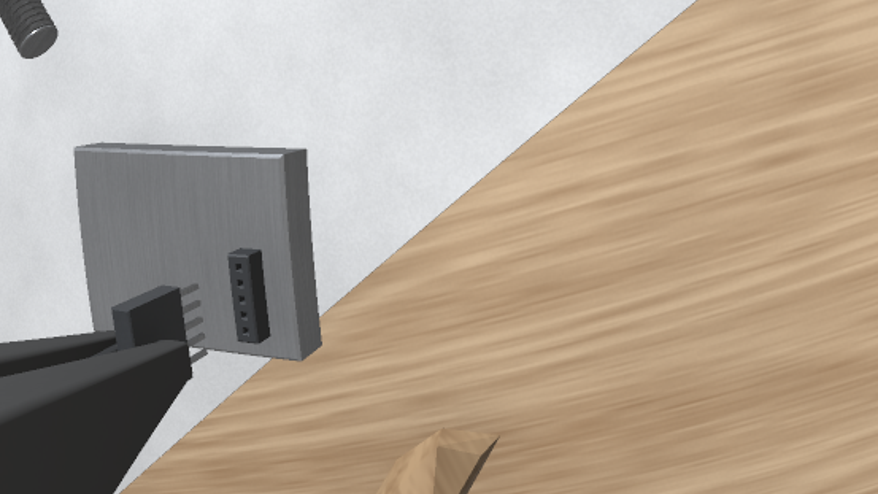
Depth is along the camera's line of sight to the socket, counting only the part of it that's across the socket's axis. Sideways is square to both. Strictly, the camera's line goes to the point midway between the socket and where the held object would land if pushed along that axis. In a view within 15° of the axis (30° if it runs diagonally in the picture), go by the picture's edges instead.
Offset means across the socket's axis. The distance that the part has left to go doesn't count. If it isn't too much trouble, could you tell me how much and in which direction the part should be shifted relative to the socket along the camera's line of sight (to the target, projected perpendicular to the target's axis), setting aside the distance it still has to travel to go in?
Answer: 5.2 mm toward the camera
